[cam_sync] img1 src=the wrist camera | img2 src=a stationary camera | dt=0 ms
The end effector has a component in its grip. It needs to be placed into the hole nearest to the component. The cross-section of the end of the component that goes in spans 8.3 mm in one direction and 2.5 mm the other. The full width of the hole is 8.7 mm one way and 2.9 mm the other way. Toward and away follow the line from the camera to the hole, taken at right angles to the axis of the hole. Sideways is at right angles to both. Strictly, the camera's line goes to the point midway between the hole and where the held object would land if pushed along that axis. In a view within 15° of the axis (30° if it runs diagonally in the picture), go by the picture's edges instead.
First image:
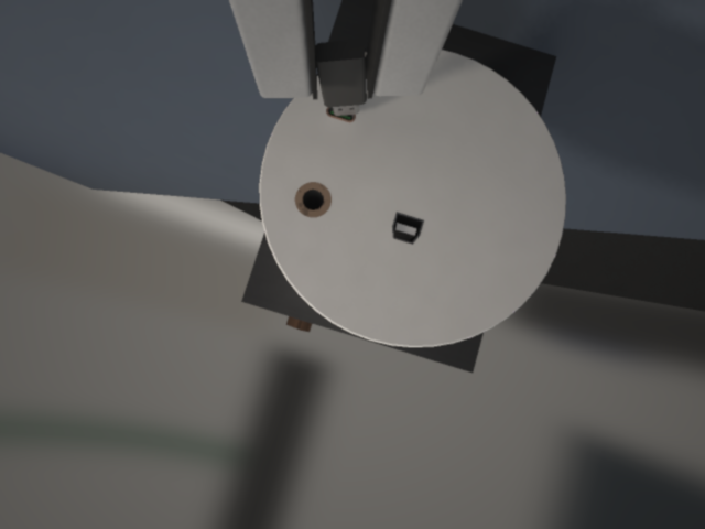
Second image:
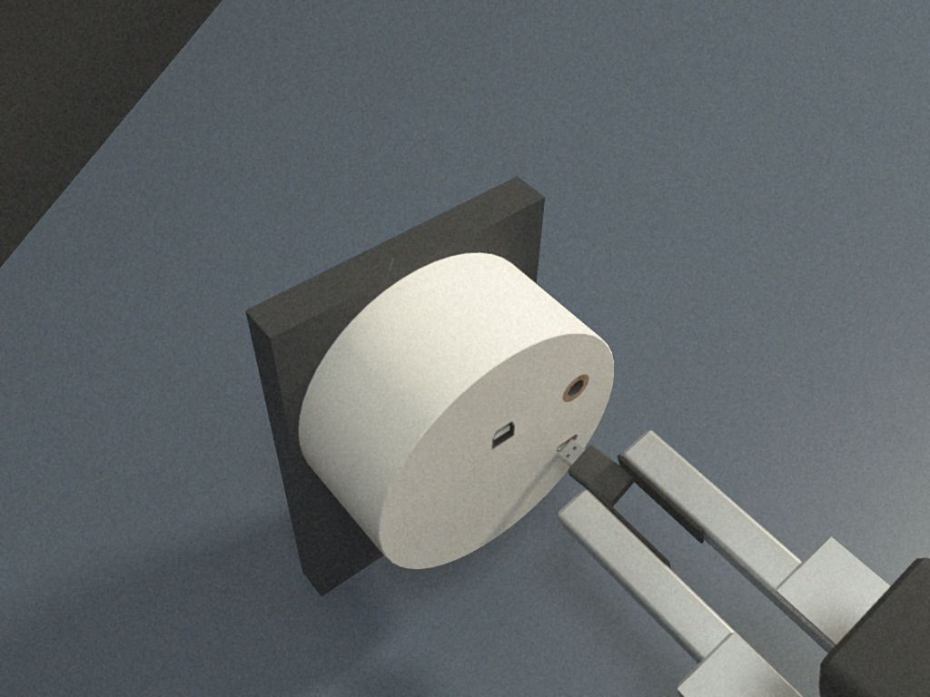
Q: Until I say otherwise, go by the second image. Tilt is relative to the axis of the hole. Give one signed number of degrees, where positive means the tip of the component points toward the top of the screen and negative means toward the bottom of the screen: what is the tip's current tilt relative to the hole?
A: -5
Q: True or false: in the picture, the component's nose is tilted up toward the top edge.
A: False
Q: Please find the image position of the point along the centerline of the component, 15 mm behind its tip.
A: (597, 473)
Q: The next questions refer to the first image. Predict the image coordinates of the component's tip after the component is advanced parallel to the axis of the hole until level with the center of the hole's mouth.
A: (346, 112)
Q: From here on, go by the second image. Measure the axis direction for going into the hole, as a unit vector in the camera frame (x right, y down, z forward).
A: [-0.62, -0.59, 0.52]
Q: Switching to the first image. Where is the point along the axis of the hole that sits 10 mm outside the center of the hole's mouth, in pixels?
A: (341, 95)
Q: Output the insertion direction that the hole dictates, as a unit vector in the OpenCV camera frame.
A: [-0.03, 0.09, 1.00]
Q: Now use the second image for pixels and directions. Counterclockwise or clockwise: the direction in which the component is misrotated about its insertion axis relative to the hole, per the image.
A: counterclockwise
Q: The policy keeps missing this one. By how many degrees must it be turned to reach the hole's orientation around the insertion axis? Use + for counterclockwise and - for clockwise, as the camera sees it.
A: -19°
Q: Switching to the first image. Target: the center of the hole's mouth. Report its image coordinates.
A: (340, 113)
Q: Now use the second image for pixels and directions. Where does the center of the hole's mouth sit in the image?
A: (567, 442)
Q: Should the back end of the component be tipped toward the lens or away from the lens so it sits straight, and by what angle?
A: Toward the lens, 4°
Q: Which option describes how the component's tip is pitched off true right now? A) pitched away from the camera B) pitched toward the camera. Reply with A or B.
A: B
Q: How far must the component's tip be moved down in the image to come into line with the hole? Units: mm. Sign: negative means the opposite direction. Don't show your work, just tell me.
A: -2
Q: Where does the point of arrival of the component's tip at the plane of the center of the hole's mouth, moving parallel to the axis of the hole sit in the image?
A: (563, 446)
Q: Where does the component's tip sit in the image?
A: (564, 447)
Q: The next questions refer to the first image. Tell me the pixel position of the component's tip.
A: (346, 111)
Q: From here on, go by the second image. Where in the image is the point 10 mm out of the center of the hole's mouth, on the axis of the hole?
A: (586, 461)
